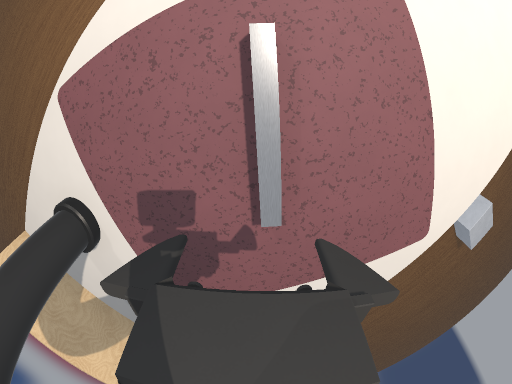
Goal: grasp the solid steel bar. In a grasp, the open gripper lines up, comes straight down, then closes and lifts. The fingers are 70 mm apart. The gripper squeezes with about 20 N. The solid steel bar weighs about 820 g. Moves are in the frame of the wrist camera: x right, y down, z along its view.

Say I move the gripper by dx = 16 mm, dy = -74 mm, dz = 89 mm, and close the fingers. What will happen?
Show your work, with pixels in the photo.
Open fingertips: (233, 141) and (306, 144)
Their height above the table: 9 mm
Way in: clear.
The fingers overlap it by 17 mm from their tips.
Width at the pads: 20 mm
Once gripped, the pads press on it about 5° from head-on.
Weight: about 820 g
Center of mass: (267, 129), 13 mm horizontally from the middle of where it's gripped
The pads can hold that.
Answer: It's held firmly, and lifts cleanly.

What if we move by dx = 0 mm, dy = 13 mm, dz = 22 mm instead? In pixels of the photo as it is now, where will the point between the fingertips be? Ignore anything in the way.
(252, 253)
